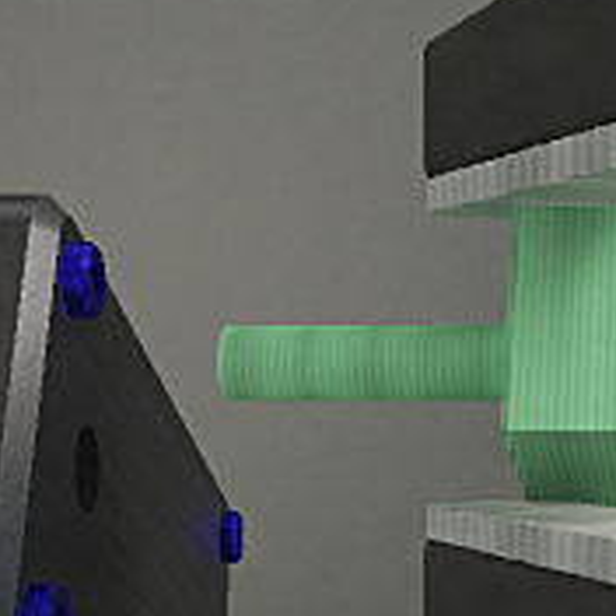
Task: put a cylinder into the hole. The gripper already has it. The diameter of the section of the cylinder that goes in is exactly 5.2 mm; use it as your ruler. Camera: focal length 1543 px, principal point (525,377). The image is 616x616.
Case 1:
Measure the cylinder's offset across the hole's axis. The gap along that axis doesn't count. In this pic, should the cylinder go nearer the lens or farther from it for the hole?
Farther
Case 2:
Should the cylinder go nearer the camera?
No
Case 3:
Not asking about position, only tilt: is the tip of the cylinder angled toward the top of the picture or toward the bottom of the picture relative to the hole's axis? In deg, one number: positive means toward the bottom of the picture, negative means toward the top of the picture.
-1
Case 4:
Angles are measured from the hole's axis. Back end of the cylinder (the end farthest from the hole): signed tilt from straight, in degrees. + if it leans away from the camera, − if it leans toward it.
-8°
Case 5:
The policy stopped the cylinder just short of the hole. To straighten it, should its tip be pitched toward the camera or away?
Its tip should be pitched toward the camera.
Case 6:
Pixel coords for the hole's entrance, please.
(87,469)
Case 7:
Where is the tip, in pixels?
(228,363)
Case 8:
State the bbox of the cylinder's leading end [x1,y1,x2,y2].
[216, 325, 240, 400]
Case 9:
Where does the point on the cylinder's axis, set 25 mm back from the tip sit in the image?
(591,362)
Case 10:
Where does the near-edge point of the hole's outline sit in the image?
(74,470)
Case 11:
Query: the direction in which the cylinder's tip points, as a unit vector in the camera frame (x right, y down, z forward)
[-0.99, 0.00, 0.13]
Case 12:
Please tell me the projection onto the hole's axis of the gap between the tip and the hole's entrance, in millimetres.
10.5 mm
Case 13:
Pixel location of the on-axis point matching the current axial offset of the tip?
(237,466)
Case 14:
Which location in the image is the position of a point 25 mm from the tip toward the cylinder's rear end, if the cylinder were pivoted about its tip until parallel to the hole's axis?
(592,356)
